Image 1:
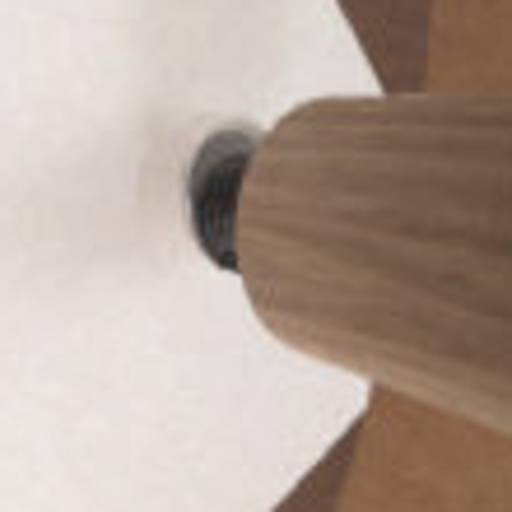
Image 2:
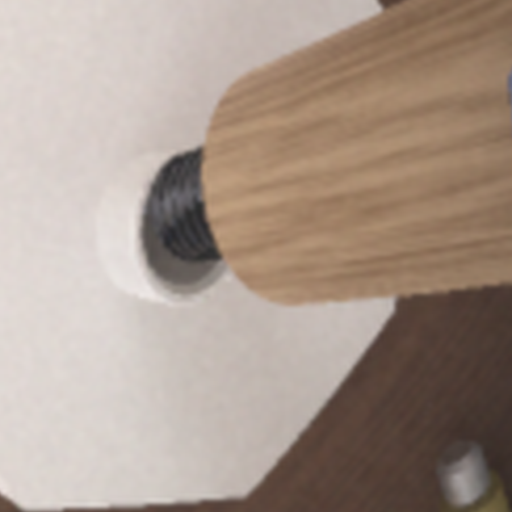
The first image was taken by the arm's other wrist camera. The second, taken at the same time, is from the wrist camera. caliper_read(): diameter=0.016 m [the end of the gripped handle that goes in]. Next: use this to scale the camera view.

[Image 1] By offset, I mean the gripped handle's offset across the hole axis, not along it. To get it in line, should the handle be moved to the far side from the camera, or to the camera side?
To the far side from the camera, 1.6 mm.
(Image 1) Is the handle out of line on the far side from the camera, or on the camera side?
On the camera side, 1.6 mm.
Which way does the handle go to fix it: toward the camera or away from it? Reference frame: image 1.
Away from the camera, 1.6 mm.
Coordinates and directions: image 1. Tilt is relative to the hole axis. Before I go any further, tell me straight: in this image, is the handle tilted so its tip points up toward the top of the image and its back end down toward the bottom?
Yes
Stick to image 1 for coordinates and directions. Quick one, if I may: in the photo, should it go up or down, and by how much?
Up, 2.8 mm
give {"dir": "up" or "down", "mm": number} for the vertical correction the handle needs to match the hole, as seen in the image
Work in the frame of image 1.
{"dir": "up", "mm": 2.8}
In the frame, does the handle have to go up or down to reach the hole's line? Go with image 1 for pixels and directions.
It has to go up in the frame.
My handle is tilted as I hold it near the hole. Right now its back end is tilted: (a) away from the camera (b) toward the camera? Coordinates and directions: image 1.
b
